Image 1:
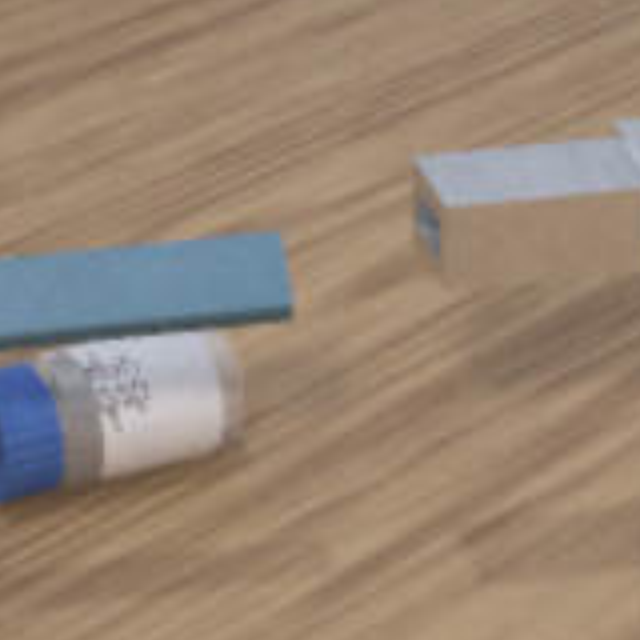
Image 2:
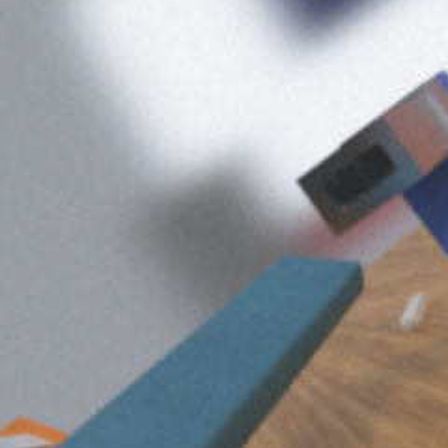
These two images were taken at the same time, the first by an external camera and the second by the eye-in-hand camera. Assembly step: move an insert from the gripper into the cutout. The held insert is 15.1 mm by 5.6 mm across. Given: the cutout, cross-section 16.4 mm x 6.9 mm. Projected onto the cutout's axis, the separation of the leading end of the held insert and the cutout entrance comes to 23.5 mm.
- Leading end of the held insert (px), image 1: [285, 276]
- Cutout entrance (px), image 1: [428, 223]
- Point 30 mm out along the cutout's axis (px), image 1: [254, 241]
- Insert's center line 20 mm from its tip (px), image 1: [171, 287]
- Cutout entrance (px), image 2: [358, 178]
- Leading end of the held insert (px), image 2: [322, 273]
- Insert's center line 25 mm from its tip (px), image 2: [264, 333]
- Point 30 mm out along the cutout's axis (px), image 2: [303, 220]
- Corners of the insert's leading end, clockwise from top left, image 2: [280, 255], [362, 262], [364, 292], [284, 284]
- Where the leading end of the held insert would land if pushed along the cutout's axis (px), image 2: [361, 233]
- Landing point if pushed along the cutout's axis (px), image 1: [418, 262]

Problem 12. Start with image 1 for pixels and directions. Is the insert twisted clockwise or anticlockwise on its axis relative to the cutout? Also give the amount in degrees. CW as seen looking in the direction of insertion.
36 degrees clockwise

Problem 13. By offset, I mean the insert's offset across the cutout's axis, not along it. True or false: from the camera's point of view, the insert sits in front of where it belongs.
False
